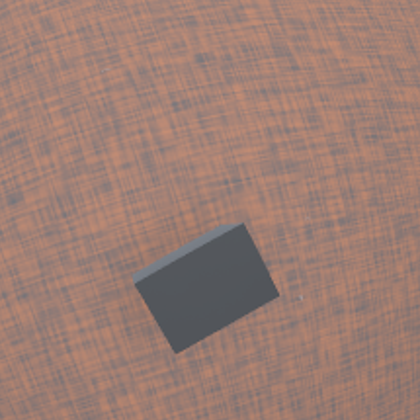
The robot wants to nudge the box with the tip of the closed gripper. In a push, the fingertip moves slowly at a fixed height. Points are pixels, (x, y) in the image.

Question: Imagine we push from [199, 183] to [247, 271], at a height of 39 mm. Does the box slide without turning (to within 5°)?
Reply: No
